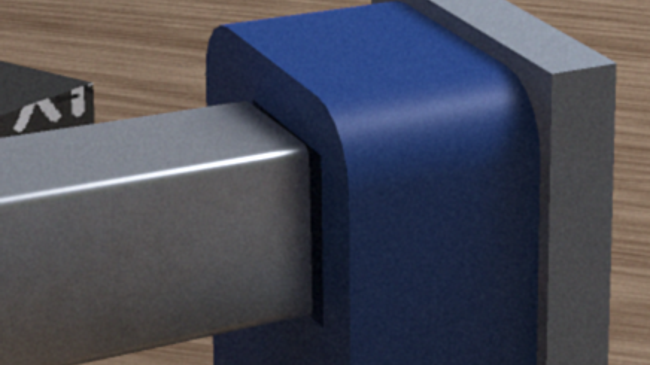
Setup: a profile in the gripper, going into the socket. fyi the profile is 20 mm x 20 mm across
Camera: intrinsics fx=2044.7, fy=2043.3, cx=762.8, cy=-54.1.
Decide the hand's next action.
Roll the profile 2° clockwise, as seen from its tail end. Shift the profile 1 mm toward the bottom of the picture. Then slide it straight in.

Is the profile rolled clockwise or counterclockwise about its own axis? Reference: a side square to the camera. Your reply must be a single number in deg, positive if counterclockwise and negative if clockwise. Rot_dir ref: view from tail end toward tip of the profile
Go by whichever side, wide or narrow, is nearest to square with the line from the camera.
-22

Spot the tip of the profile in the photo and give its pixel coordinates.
[276, 205]

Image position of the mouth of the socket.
[287, 211]

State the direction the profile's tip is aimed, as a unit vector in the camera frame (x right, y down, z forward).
[0.83, -0.11, 0.55]

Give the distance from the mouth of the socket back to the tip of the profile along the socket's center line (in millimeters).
1 mm

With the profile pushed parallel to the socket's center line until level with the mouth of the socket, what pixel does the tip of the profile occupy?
[284, 204]

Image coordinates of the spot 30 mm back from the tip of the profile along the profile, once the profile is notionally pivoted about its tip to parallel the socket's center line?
[3, 257]
